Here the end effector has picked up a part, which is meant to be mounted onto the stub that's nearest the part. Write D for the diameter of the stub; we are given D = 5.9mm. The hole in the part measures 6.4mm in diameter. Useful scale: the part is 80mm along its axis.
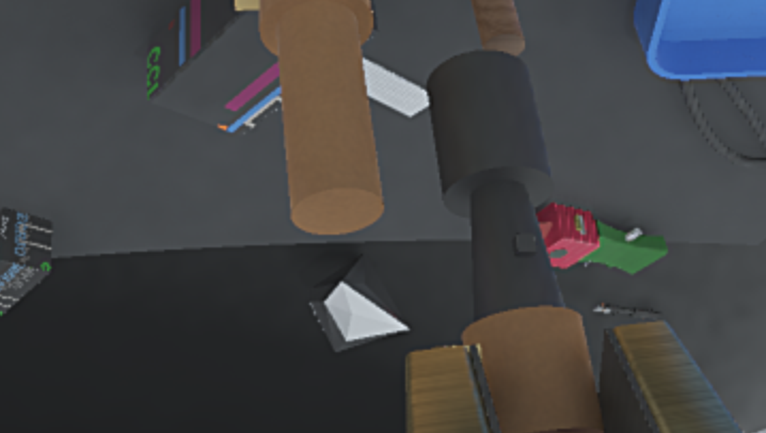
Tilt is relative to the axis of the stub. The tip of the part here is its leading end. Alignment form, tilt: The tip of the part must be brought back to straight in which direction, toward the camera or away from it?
The tip must be brought back 1.5° away from the camera.
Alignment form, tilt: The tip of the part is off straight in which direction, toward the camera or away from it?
The tip is off straight by 1.5° toward the camera.
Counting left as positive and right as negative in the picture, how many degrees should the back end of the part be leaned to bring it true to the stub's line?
-1.6°
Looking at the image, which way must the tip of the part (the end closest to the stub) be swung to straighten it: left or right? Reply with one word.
left
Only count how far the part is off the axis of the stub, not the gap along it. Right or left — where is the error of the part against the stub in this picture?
Left
